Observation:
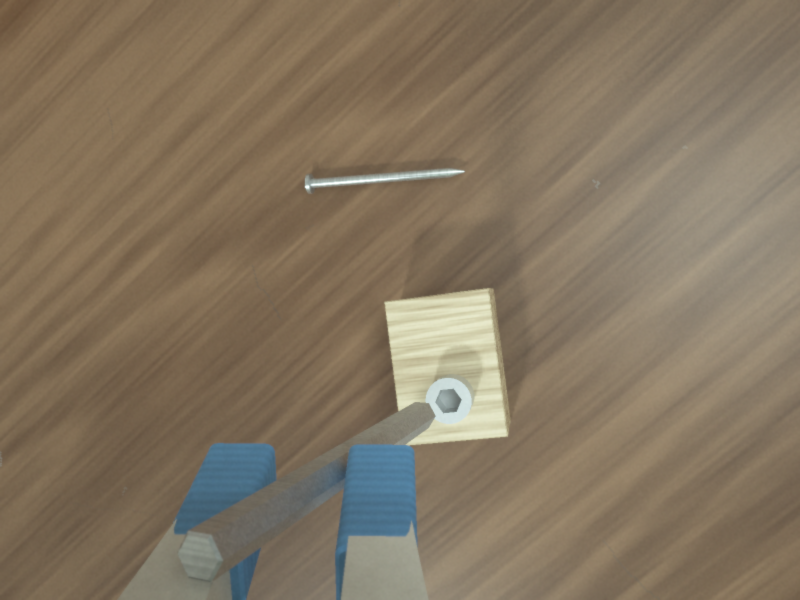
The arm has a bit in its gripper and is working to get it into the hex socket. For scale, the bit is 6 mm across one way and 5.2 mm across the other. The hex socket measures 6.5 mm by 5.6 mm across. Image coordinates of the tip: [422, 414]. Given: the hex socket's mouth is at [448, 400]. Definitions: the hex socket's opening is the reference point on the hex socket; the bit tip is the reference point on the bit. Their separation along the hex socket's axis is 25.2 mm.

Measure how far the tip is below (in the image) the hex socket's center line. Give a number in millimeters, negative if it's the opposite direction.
-1

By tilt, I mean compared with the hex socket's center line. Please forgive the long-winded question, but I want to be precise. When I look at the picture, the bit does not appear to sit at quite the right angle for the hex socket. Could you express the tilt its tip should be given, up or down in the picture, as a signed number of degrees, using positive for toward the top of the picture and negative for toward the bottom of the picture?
-3°

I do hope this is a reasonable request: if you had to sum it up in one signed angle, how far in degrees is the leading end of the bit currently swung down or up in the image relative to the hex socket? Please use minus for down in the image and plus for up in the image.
+3°

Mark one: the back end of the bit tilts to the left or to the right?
left

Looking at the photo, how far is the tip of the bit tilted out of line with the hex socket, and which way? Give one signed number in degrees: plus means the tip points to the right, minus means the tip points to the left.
10°

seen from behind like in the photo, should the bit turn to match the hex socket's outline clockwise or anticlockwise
anticlockwise

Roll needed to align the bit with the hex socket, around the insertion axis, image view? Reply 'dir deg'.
ccw 8

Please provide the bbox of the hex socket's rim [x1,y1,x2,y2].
[435, 388, 461, 413]

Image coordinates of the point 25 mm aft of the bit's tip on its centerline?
[374, 444]

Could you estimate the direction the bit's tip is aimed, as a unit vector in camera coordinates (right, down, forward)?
[0.36, -0.05, 0.93]

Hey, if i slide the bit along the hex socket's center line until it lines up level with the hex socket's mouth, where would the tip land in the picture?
[439, 396]

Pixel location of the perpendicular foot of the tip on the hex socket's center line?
[433, 419]

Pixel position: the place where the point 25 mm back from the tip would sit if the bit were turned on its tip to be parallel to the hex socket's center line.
[399, 439]
